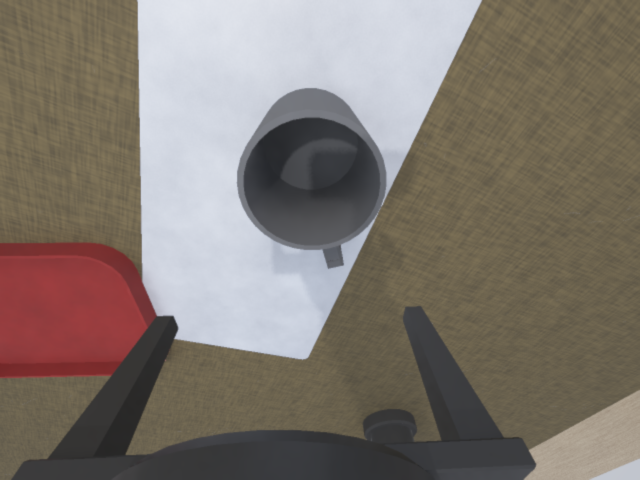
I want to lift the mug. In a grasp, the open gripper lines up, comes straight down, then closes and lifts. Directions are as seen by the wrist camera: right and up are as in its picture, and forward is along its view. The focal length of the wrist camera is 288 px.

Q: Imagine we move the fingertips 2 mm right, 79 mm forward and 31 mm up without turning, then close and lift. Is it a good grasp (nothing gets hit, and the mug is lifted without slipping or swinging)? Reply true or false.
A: false

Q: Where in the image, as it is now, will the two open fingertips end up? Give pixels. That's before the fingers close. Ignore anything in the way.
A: [238, 239] and [371, 235]

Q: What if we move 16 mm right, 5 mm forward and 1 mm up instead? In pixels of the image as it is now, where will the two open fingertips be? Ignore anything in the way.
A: [222, 315] and [439, 307]

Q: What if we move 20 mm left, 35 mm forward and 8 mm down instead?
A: [170, 317] and [344, 311]
